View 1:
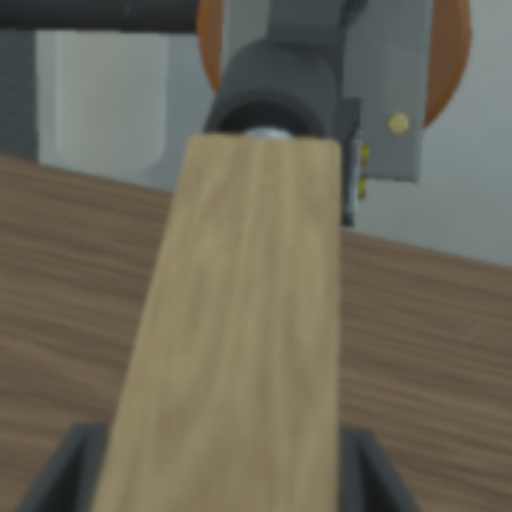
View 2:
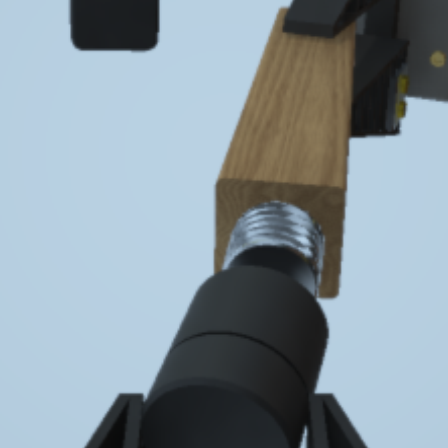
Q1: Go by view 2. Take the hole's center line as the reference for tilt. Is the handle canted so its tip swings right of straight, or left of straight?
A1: Right
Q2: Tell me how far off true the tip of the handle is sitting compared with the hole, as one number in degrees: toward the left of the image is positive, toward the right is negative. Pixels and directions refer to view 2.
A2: -5°
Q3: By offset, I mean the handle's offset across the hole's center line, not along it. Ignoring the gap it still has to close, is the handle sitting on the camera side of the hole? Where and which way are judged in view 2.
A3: No
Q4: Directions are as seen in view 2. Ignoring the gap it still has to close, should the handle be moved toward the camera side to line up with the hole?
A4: Yes
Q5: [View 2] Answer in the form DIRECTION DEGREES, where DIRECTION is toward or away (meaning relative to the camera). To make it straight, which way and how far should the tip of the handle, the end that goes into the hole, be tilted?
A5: away 5
